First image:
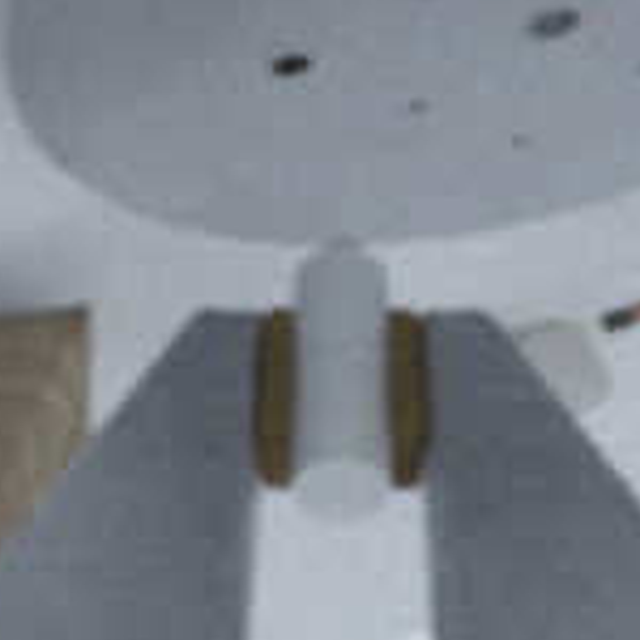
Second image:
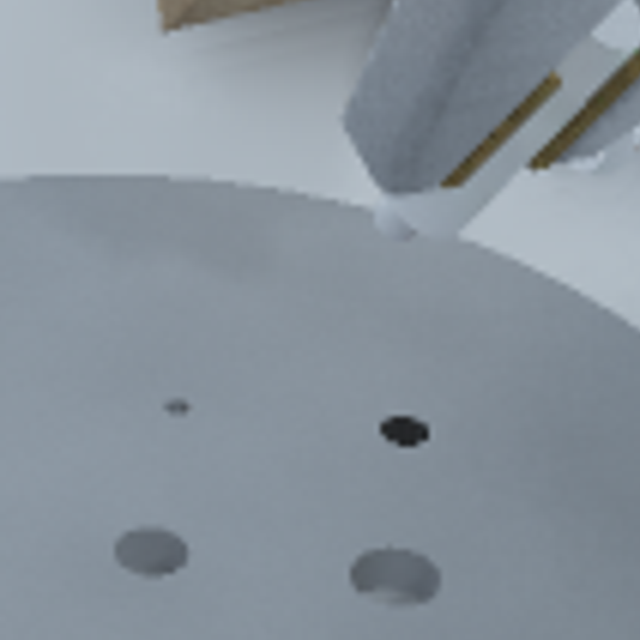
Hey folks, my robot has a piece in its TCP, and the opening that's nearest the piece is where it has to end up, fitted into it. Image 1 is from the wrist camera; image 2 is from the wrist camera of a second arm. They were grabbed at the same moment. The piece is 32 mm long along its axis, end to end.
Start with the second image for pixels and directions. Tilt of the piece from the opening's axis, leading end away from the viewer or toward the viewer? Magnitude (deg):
Unclear from this view: probably between 1° toward and 28° away. A closer look or another angle would help.
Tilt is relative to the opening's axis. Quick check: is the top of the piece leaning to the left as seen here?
No.
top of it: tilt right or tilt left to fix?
left
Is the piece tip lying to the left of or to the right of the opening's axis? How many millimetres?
Left, 3.1 mm
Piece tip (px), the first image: (341, 252)
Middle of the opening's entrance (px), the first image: (291, 65)
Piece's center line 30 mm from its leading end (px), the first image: (341, 471)
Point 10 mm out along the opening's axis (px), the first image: (306, 148)
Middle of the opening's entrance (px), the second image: (404, 431)
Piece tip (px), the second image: (393, 223)
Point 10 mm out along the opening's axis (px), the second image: (415, 337)
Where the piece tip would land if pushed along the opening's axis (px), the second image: (370, 422)
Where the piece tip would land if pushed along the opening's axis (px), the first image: (306, 75)
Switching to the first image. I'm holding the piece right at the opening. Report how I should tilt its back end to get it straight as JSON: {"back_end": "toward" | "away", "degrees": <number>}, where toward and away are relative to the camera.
{"back_end": "away", "degrees": 31}
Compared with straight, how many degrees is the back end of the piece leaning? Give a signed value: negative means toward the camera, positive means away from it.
-31°
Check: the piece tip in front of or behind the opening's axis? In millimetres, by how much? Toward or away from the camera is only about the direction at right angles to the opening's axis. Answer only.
Behind, 2.9 mm
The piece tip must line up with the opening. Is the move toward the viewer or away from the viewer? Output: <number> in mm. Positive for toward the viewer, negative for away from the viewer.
2.9
